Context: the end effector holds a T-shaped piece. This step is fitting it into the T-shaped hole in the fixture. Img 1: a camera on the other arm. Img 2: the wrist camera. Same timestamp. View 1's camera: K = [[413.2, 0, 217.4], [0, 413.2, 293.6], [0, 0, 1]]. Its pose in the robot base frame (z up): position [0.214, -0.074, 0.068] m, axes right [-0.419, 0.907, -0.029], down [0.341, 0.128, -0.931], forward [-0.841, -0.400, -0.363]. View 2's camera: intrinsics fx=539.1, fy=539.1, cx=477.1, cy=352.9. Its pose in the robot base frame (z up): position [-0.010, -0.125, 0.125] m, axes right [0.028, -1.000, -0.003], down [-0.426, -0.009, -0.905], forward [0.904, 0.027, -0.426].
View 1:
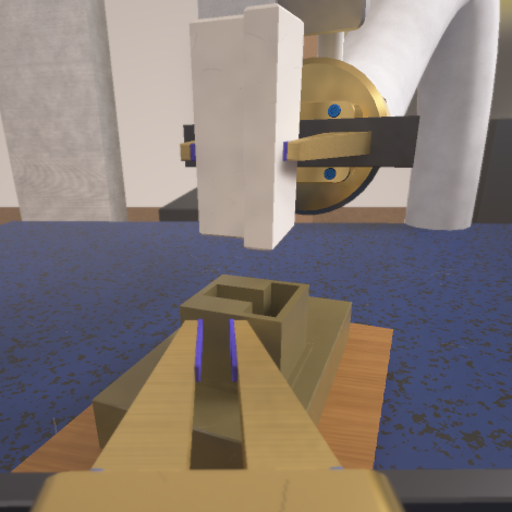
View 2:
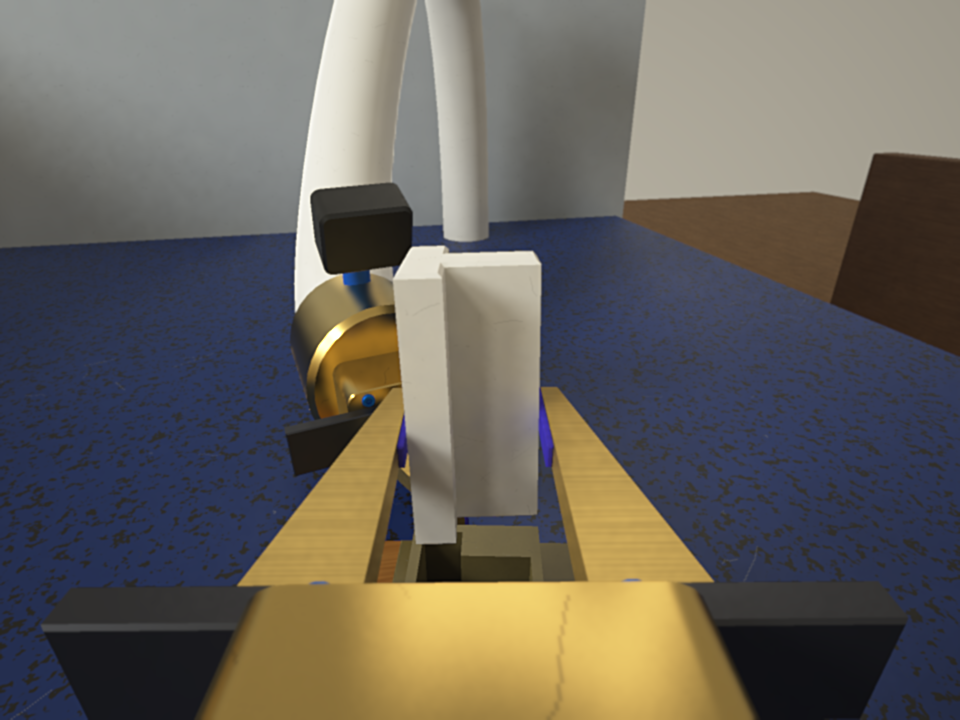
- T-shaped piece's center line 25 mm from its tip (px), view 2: [475, 412]
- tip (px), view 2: [478, 505]

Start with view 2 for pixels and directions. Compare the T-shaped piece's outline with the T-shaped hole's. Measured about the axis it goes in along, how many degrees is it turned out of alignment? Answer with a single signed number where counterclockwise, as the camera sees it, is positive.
+2 degrees
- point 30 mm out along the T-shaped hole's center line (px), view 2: [473, 478]

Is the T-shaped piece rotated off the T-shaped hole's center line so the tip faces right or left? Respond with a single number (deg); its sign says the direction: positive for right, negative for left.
1

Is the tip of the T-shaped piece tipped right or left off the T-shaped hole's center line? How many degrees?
1° right
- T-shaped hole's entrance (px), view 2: [474, 573]
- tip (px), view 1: [243, 235]

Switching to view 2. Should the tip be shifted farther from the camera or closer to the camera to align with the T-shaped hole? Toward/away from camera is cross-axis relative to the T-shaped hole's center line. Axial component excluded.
closer

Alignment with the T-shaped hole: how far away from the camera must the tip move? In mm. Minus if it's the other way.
-1.0
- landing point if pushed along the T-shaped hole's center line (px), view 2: [478, 570]

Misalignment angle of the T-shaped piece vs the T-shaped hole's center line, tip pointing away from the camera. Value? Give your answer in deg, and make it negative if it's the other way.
-3

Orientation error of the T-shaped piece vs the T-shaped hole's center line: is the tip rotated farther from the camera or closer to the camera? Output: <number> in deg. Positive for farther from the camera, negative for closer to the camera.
-3
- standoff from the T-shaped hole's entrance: 21.1 mm
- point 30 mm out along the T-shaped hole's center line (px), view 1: [247, 207]
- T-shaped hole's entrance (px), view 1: [247, 294]
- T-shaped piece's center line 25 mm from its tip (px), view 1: [243, 154]
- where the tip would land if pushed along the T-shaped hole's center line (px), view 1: [244, 295]
